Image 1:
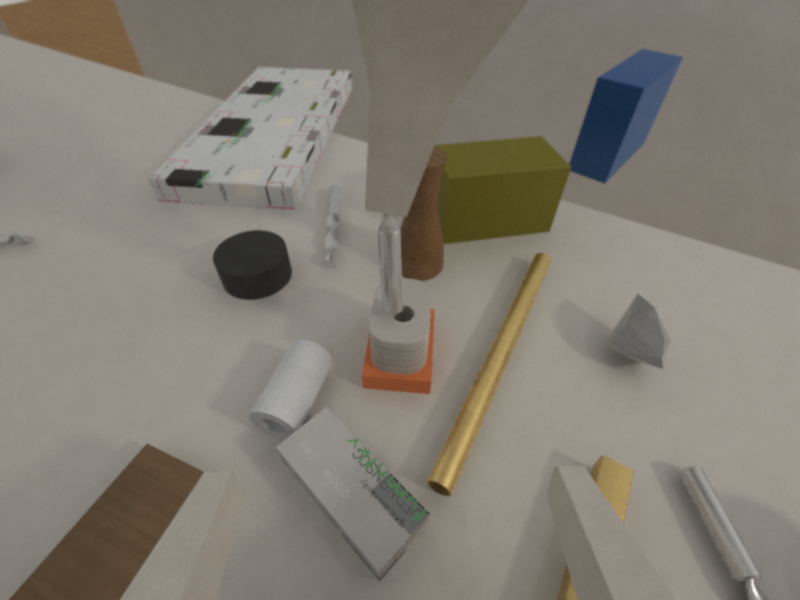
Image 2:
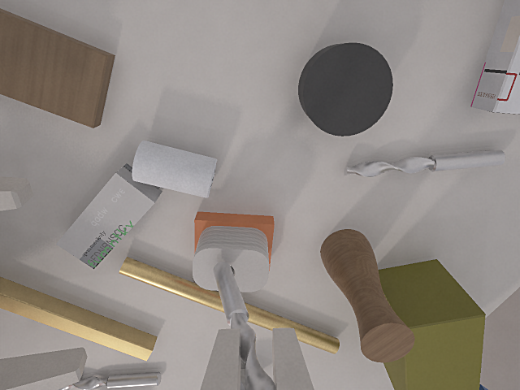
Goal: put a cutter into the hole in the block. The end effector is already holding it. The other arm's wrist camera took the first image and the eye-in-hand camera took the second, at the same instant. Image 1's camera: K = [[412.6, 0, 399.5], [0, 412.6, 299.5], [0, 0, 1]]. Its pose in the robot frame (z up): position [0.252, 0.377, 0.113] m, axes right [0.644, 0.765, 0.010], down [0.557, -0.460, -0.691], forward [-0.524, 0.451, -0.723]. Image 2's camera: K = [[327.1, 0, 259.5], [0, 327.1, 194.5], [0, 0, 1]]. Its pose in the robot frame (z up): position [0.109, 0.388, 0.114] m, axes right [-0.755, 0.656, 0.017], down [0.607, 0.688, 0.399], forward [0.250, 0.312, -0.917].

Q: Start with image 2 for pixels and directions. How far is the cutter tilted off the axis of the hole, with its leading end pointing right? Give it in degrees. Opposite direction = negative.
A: -14.8

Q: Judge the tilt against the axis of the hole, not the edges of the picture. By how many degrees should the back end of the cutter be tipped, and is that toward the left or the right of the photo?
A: 14.8°, toward the left.

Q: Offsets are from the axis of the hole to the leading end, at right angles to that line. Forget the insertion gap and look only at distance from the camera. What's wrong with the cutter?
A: Too close to the camera.

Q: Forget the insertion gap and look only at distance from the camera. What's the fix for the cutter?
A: Move it away from the camera.

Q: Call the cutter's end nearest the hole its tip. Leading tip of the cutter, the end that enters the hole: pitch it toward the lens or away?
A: Toward the lens

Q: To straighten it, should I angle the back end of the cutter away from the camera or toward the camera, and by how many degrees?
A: Away from the camera, 5.2 degrees

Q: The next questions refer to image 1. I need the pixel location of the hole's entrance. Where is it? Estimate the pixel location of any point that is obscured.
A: (403, 313)

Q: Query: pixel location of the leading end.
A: (392, 310)

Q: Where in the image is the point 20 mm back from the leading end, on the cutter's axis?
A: (390, 260)

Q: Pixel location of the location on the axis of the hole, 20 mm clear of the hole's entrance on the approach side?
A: (404, 273)

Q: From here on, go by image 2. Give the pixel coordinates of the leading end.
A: (221, 268)

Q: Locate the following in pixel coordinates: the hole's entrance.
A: (225, 272)

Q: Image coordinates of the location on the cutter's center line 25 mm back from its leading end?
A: (234, 307)

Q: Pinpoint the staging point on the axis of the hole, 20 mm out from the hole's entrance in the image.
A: (220, 305)

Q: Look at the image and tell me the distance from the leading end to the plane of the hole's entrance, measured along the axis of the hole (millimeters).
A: 3

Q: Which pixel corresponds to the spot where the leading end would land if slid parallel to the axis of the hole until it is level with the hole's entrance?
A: (222, 264)

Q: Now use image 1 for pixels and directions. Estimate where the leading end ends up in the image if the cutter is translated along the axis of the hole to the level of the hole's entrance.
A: (392, 315)

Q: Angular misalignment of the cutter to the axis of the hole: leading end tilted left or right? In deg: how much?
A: 2.5° right

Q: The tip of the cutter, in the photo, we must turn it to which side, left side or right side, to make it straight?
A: left
